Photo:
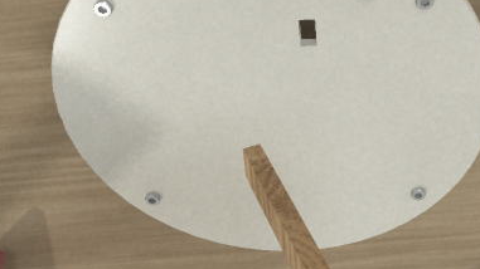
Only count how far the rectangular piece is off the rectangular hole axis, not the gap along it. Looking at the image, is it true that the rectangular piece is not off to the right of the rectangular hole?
Yes
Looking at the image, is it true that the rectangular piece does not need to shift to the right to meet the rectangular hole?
No
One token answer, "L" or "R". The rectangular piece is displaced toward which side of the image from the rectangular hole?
L
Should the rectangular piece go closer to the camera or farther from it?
Closer
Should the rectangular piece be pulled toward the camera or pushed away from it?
pulled
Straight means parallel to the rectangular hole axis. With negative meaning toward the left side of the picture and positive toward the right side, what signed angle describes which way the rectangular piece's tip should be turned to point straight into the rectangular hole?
+25°
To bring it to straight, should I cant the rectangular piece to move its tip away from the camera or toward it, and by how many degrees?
Tip toward the camera, 9°
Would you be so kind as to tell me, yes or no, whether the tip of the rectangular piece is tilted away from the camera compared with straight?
Yes
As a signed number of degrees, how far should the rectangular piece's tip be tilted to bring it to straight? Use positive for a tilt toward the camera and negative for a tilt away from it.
+9°
